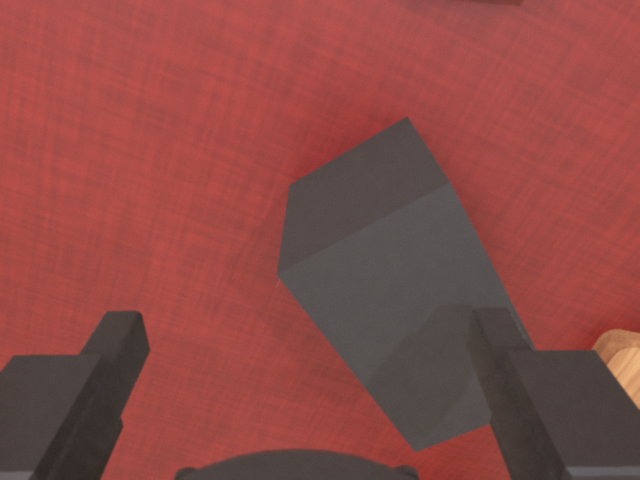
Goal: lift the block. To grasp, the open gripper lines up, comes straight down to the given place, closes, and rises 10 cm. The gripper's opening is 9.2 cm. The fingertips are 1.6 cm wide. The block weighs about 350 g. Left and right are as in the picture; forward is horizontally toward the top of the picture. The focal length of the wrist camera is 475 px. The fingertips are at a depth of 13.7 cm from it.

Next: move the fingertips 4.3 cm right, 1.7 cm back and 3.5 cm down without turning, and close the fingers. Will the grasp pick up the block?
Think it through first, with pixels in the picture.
Open fingertips: [301, 305] and [550, 303]
Their height above the table: 4.9 cm
Way in: clear.
The fingers overlap it by 2.2 cm from their tips.
Width at the pads: 7.0 cm
Once gripped, the pads press on it about 15° from head-on.
Weight: about 350 g
Center of mass: [411, 279], 0.3 cm horizontally from the middle of where it's gripped
The pads can hold that.
Answer: Yes

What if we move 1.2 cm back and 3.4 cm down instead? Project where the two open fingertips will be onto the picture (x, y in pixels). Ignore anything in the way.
[183, 296] and [436, 294]

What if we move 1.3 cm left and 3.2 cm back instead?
[124, 408] and [412, 406]

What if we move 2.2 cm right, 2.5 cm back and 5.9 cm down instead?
[255, 287] and [473, 285]

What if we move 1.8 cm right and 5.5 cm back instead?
[228, 456] and [496, 453]
